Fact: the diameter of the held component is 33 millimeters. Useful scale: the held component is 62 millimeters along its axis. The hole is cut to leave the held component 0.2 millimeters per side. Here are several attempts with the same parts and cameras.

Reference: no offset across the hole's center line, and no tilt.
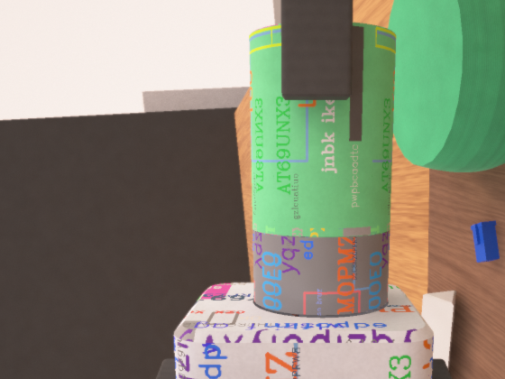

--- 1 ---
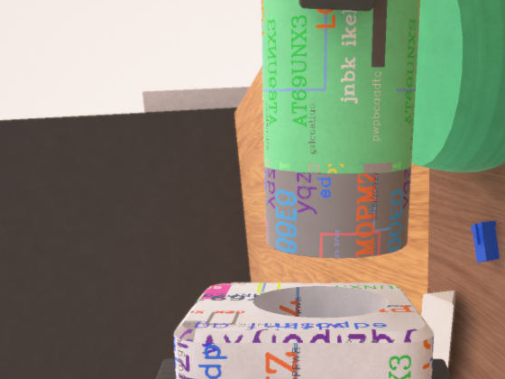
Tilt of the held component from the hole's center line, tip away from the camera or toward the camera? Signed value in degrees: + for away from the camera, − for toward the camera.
5

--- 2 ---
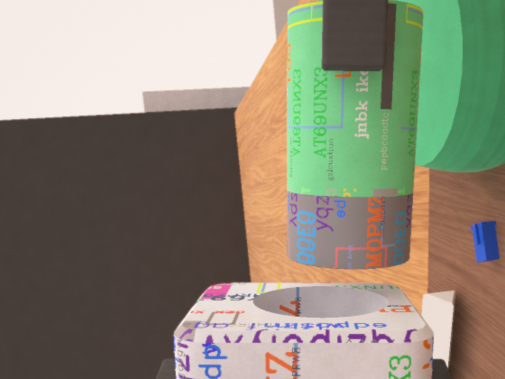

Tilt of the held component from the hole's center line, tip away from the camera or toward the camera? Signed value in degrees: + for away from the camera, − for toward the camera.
2

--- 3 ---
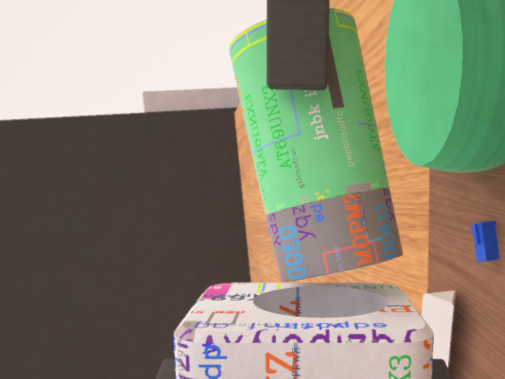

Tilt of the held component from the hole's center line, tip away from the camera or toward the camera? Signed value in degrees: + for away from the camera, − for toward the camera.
-7

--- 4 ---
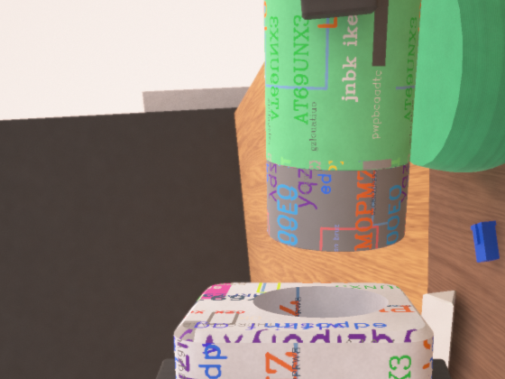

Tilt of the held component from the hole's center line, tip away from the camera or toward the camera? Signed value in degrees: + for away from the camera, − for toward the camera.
9

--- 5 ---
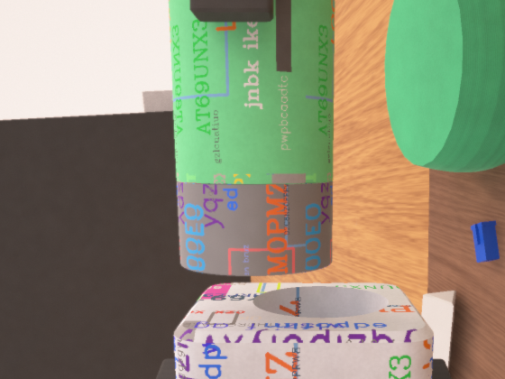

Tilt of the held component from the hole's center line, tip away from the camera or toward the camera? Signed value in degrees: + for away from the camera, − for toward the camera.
0

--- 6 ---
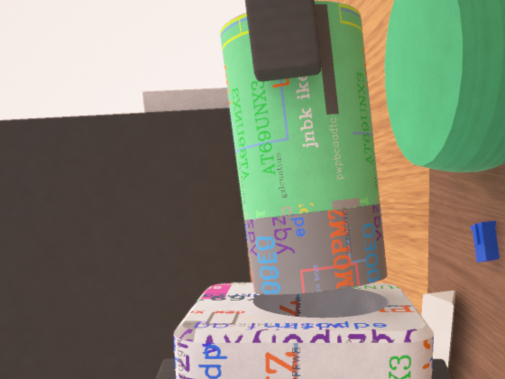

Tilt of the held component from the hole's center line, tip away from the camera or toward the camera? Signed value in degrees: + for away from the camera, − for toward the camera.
-5

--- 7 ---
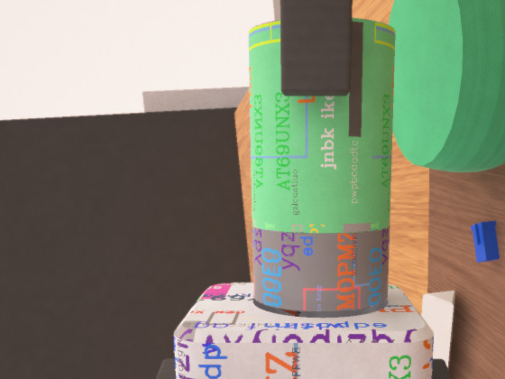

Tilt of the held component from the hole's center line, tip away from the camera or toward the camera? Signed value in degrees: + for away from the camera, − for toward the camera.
0
